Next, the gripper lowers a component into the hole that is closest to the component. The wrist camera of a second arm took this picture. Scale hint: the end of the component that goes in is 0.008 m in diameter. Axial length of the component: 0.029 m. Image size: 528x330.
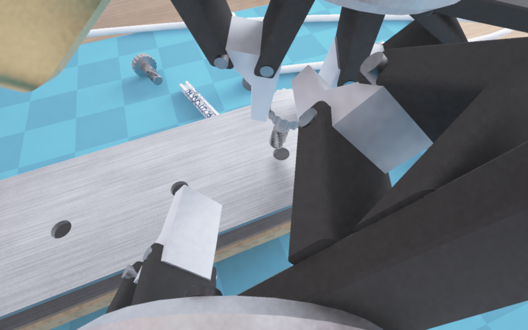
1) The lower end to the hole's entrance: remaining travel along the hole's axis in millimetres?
9.0 mm
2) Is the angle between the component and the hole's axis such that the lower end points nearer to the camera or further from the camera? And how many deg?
further, 5 degrees
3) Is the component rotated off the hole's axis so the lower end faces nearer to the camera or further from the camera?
further
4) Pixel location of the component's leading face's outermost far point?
(276, 137)
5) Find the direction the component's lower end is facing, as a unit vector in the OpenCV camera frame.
[-0.17, 0.50, 0.85]
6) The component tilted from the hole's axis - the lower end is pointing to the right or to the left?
left
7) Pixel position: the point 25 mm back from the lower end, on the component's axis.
(287, 111)
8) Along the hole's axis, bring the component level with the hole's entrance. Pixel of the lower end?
(276, 153)
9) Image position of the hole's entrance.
(281, 153)
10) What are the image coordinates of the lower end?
(276, 143)
